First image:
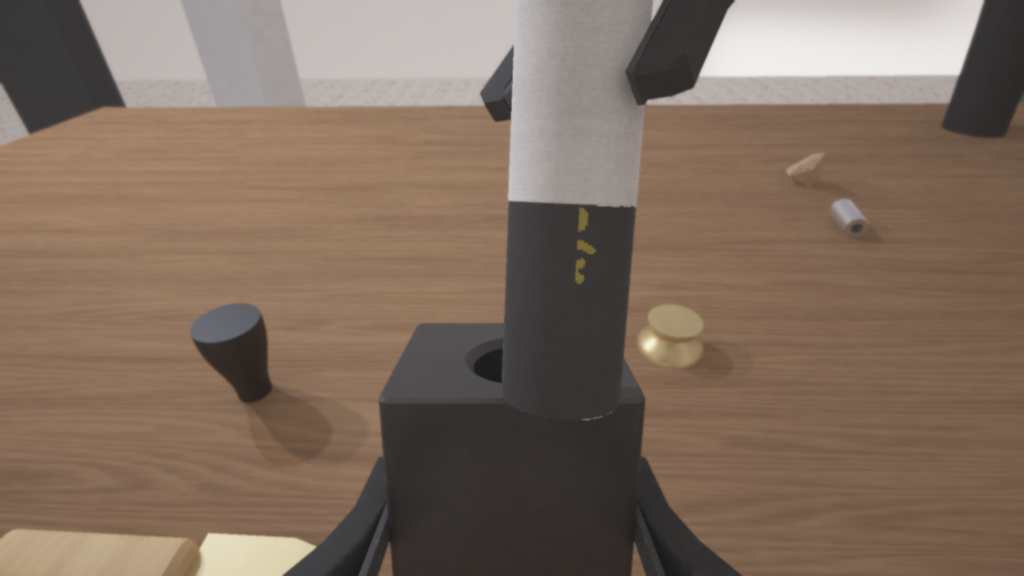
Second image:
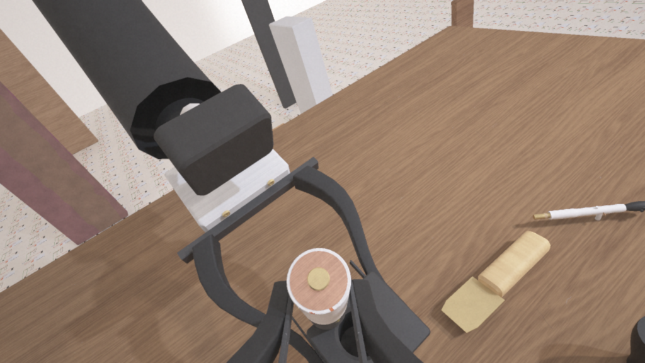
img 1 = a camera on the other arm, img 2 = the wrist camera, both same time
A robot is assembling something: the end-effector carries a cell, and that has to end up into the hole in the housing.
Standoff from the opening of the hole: 1.2 mm
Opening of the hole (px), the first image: [525, 358]
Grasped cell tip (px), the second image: [326, 308]
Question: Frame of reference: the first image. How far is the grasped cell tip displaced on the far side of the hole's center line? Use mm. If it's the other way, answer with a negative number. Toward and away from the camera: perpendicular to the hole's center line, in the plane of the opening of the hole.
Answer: -17.0
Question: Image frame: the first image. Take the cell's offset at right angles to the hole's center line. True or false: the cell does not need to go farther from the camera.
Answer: False
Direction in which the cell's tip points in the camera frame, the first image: [-0.04, 0.98, 0.18]
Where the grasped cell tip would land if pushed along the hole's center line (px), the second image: [326, 308]
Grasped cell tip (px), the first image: [560, 396]
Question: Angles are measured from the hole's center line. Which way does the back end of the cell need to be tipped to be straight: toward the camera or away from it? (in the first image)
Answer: The back end needs to be tipped toward the camera.
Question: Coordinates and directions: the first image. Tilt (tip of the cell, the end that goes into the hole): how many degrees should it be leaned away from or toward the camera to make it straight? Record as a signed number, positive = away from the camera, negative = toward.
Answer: 5°
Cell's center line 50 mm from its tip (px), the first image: [580, 53]
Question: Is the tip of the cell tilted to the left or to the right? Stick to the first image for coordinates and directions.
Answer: The tip is tilted to the left.
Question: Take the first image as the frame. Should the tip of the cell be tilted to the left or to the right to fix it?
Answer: The tip should be tilted to the right.
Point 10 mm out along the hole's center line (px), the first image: [525, 308]
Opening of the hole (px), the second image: [360, 331]
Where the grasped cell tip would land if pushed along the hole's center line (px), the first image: [559, 403]
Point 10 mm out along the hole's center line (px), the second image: [360, 328]
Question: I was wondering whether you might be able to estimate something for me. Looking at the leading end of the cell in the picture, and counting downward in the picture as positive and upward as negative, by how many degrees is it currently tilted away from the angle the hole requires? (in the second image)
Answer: -5°
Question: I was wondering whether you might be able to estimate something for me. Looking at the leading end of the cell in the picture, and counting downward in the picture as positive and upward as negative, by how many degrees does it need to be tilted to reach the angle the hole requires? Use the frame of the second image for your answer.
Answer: +5°
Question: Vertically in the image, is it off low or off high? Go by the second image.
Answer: High
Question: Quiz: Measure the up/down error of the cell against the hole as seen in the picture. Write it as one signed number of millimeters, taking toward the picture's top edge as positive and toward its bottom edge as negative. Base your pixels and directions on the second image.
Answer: +10.1 mm
